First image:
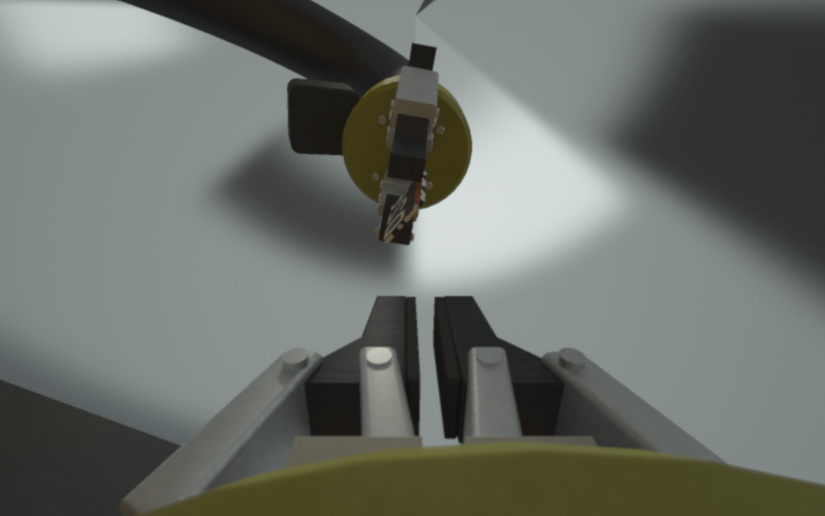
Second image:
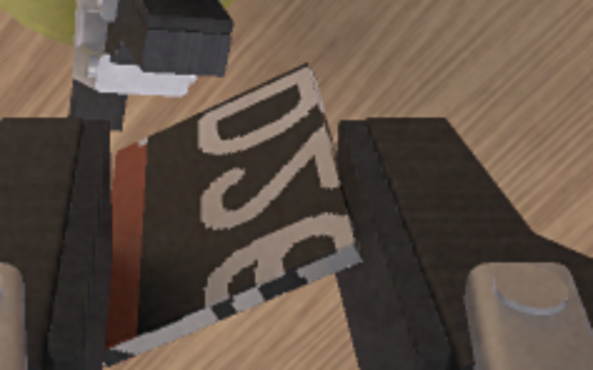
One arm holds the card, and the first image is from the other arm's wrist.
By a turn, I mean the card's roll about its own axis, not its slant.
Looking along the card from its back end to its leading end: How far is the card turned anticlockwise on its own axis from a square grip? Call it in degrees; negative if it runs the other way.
29
